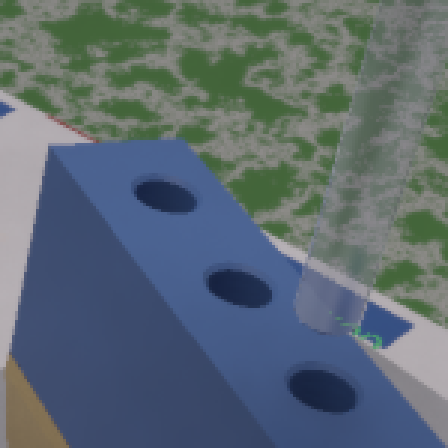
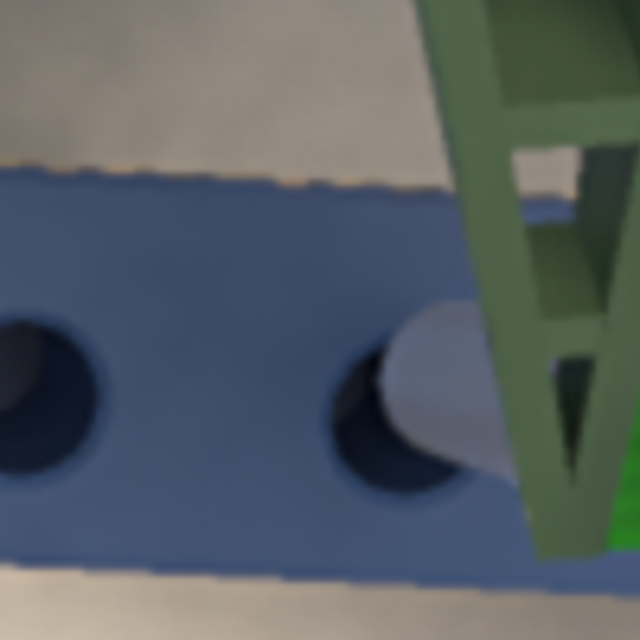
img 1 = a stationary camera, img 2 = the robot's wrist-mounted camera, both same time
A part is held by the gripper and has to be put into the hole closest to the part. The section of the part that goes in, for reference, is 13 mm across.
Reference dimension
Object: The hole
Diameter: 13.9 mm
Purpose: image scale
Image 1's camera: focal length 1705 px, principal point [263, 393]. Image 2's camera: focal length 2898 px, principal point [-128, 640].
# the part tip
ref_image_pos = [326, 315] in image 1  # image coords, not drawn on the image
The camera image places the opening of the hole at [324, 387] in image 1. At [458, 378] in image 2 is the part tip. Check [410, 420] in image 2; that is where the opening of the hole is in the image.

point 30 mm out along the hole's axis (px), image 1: [366, 259]
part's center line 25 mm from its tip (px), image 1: [359, 206]
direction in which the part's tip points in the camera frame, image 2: [0.01, -0.13, 0.99]
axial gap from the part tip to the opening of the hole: 18.4 mm
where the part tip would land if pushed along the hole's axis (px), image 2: [408, 357]
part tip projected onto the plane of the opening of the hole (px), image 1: [302, 392]
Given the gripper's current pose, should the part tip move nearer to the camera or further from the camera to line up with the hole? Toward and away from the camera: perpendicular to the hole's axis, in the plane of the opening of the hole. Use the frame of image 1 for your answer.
further
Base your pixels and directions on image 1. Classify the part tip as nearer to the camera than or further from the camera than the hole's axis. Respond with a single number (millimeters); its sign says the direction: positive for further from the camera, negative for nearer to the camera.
-4.1
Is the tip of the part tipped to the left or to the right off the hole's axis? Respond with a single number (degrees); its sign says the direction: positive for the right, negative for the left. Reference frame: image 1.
1
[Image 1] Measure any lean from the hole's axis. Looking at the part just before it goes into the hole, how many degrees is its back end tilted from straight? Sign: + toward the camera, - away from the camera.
+5°
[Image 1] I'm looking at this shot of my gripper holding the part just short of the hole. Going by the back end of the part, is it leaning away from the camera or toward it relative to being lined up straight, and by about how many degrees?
Toward the camera, 5°
